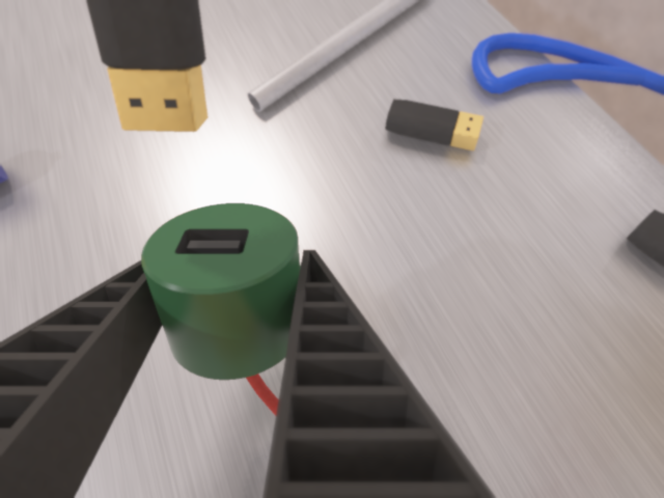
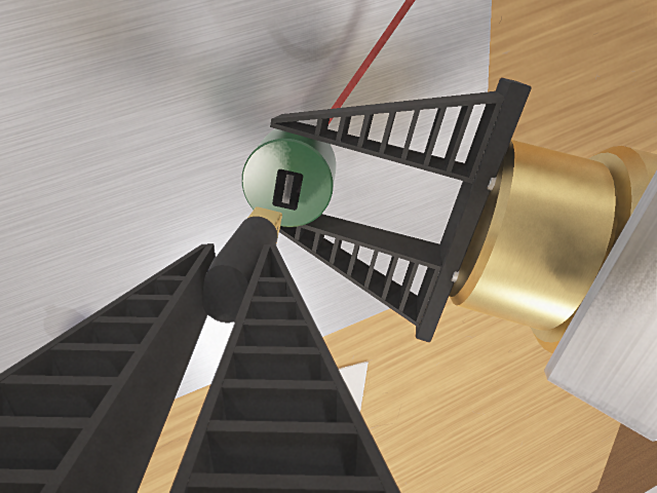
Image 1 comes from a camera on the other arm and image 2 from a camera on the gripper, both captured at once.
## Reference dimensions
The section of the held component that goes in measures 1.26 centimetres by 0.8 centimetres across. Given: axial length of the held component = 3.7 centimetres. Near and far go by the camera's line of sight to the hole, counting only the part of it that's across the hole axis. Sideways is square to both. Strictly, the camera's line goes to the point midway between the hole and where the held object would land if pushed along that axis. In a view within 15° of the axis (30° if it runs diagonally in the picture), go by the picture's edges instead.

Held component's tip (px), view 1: [167, 124]
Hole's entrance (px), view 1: [213, 241]
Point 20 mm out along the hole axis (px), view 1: [193, 146]
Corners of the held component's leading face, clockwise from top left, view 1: [120, 131], [139, 116], [209, 118], [197, 133]
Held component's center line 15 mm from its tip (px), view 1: [148, 27]
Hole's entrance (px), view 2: [287, 190]
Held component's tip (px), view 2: [265, 229]
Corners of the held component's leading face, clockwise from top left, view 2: [255, 205], [282, 212], [275, 251], [249, 245]
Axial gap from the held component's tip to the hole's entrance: 0.0230 m
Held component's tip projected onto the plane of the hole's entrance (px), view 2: [278, 201]
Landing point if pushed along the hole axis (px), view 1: [192, 234]

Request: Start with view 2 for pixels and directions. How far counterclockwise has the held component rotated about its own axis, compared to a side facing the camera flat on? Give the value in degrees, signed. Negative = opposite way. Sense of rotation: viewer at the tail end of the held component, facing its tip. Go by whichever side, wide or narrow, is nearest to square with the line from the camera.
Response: +20

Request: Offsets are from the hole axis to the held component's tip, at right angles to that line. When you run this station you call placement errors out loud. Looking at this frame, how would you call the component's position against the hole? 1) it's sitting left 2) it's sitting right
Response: 1

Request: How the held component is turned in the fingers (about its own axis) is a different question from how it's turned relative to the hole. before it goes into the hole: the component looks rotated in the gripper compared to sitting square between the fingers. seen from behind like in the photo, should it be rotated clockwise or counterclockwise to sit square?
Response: counterclockwise

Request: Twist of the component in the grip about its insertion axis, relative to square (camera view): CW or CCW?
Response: CW

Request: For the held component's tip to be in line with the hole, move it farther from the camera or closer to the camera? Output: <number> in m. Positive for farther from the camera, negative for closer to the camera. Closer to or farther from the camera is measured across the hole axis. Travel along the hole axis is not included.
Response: -0.0050

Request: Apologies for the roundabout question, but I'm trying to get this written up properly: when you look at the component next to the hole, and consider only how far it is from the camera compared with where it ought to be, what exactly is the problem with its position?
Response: It's too far from the camera

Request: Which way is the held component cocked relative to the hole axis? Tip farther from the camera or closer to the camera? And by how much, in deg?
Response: Farther, 1°

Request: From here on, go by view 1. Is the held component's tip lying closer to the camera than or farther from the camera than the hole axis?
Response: Farther
